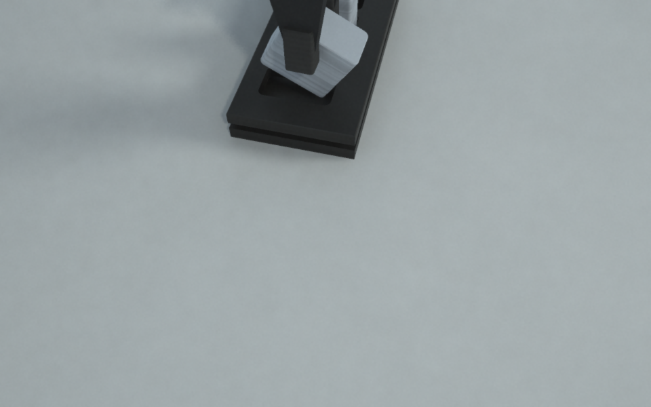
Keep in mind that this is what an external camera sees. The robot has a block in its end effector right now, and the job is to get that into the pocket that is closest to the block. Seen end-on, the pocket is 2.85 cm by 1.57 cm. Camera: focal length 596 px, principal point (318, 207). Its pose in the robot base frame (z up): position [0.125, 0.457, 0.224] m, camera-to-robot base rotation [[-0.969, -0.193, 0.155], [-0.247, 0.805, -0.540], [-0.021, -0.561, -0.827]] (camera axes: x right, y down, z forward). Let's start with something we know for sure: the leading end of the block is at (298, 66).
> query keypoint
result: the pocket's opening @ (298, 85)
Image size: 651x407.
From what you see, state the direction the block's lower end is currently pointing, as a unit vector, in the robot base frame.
[0.49, -0.18, -0.86]
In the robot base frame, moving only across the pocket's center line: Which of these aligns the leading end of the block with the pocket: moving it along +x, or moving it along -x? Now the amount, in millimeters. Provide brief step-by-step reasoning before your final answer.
Move right ≈ -0.4 mm, along [-0.95, -0.31, 0.00]
Move farther from the camera ≈ -0.5 mm, along [0.31, -0.95, 0.00]
x: -0.4 × -0.95 + -0.5 × 0.31 = 0.2 mm
Final answer: +x, 0.2 mm
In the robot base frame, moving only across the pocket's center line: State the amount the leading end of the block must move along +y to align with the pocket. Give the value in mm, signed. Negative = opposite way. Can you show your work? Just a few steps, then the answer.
Move right ≈ -0.4 mm, along [-0.95, -0.31, 0.00]
Move farther from the camera ≈ -0.5 mm, along [0.31, -0.95, 0.00]
y: -0.4 × -0.31 + -0.5 × -0.95 = 0.6 mm
Final answer: 0.6
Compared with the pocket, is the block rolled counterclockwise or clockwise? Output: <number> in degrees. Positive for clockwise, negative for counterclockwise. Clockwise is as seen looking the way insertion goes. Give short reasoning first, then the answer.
Across its lower end, its midline runs from (265, 47) to (329, 84)
Matched to the pocket, that would run from (265, 48) to (329, 83)
So it's rolled about 2° clockwise
Final answer: 2
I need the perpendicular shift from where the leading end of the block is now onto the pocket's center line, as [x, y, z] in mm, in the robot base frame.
[0.3, 0.6, 0.0]
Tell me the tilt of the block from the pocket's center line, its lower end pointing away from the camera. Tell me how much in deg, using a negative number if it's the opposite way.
20
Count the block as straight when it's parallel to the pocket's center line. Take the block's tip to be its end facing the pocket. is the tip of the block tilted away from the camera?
yes
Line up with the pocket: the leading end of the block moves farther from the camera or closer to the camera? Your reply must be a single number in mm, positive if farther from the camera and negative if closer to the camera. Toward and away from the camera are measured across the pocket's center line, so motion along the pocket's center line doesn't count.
-0.5
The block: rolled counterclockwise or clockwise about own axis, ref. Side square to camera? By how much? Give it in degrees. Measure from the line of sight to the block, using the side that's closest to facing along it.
Counterclockwise, 14 deg
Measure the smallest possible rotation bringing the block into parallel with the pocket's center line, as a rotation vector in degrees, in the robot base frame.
[11, 29, 0]
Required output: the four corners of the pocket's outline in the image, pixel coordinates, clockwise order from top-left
(268, 65), (339, 77), (329, 106), (256, 93)
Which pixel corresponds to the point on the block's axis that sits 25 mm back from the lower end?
(326, 32)
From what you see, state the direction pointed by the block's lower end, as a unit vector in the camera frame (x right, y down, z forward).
[-0.41, 0.25, 0.88]
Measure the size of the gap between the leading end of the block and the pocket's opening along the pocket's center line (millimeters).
9.3 mm
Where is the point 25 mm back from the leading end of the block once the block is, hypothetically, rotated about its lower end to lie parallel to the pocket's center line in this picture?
(294, 9)
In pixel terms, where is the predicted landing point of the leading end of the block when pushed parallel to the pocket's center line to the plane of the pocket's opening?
(299, 84)
